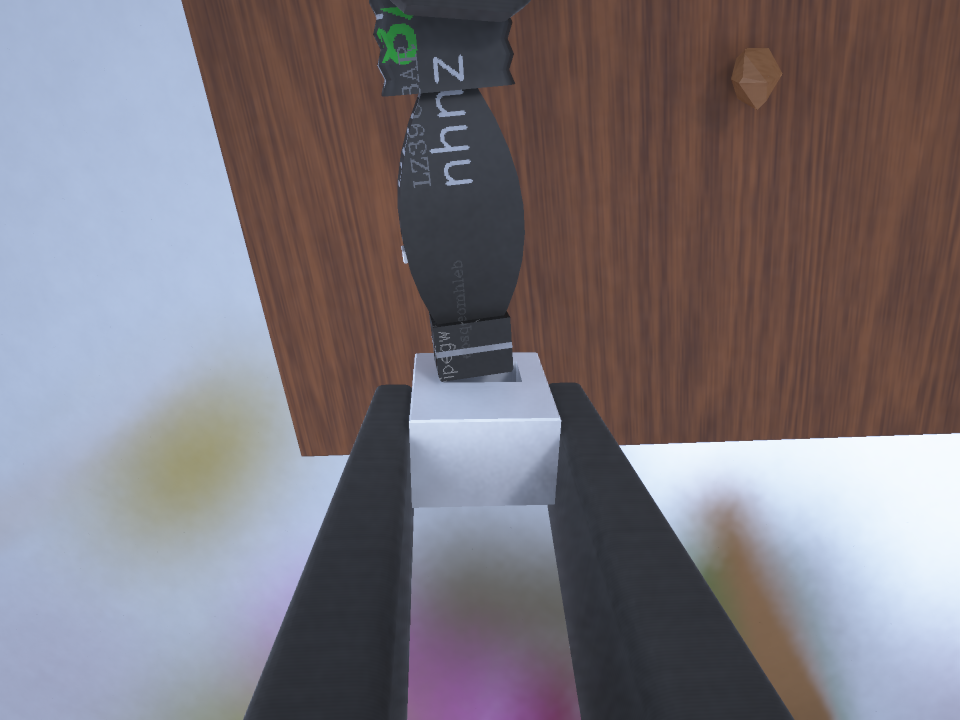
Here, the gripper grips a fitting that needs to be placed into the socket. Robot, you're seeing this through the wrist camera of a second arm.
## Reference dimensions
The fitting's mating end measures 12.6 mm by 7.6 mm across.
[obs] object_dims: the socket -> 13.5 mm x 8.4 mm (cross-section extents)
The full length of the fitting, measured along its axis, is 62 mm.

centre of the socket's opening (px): [481, 371]
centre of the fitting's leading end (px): [473, 367]
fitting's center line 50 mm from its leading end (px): [444, 47]
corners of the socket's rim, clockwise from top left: [443, 362], [516, 361], [522, 381], [443, 382]
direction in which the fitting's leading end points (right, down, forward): [0.08, 0.89, 0.44]
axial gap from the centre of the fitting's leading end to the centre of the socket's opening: 0.0015 m
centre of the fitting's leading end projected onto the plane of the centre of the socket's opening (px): [473, 375]
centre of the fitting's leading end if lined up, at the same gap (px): [481, 364]

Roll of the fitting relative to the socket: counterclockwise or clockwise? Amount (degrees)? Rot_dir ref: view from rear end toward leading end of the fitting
counterclockwise, 6°

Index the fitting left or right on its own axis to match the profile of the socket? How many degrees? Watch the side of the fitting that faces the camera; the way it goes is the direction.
left, 6°

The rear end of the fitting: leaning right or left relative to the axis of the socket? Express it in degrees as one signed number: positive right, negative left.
-5

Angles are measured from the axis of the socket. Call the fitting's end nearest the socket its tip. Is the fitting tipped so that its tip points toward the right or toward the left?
Its tip points toward the right.

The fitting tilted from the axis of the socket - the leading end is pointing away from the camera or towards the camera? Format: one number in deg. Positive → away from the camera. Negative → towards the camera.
2

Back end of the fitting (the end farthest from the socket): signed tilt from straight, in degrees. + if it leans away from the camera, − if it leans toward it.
-2°

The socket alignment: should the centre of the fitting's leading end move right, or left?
right

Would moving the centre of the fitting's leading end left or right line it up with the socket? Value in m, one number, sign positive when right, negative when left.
0.0014

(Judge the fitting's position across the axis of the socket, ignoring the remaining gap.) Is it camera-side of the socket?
Yes.

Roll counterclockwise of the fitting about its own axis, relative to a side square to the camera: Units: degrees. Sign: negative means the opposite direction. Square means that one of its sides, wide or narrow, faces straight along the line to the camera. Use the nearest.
7
